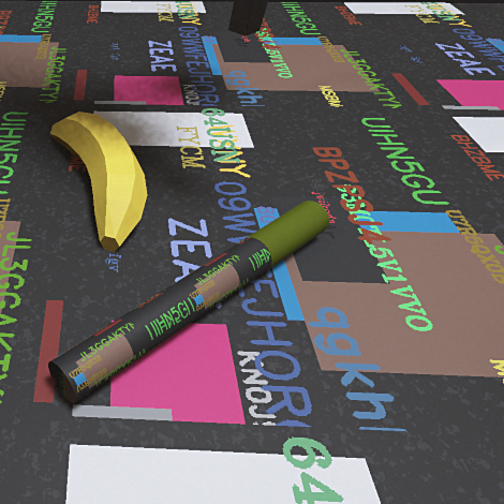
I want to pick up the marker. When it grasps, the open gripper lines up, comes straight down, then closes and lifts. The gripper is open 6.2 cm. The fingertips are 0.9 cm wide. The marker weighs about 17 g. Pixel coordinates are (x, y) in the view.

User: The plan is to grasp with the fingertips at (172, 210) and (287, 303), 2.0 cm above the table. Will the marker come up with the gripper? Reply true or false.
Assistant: false
